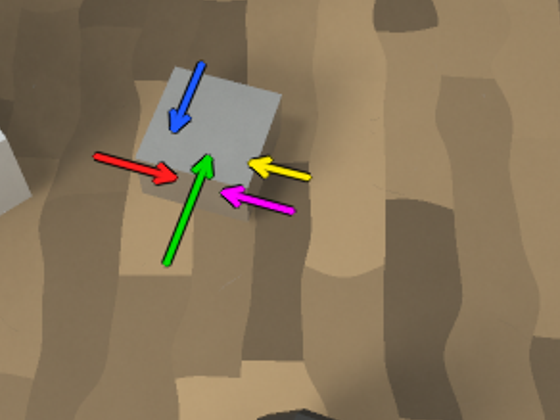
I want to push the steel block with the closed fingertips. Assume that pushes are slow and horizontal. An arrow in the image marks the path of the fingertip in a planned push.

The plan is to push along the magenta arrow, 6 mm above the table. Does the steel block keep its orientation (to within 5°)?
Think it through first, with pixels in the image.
The push goes from (291, 211) to (224, 192).
In the image, it goes mostly left.
The center of mass is at (211, 144). Projected to the push's height, it's at (212, 154).
The push's line passes below the center of mass.
Pushing left, below the center of mass, turns it clockwise.
Answer: No
